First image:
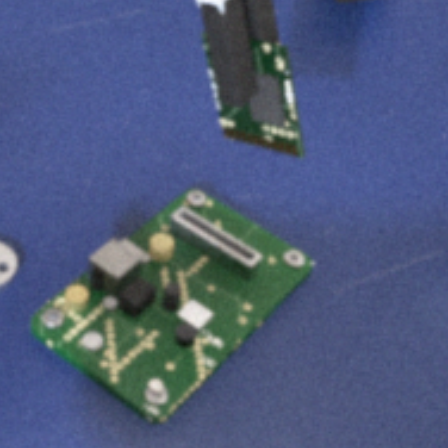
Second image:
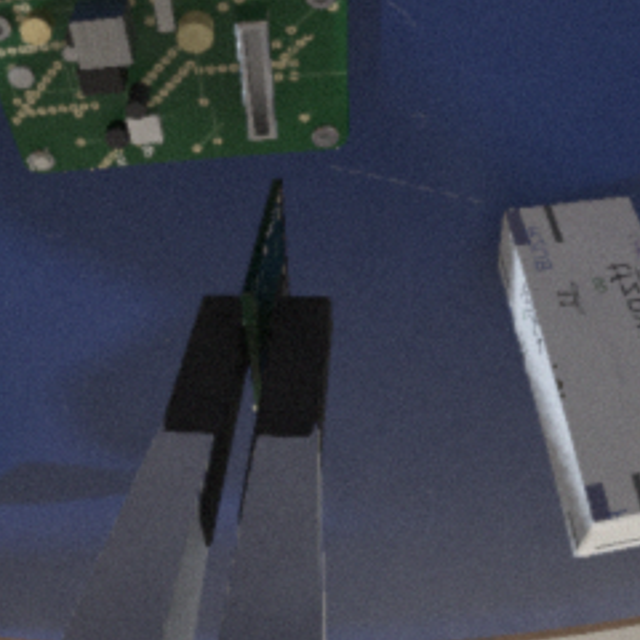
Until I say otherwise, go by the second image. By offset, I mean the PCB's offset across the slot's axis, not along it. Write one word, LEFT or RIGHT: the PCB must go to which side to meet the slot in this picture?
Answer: LEFT

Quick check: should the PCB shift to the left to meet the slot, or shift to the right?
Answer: It should shift to the left.

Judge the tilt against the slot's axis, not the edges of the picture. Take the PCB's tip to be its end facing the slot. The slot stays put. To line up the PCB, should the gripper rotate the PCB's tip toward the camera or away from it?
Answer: Rotate the tip 17° toward the camera.

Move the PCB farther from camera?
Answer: No

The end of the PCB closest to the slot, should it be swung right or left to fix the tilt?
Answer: It should be swung left.

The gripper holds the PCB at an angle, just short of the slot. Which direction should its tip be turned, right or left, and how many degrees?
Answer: Left, 8 degrees
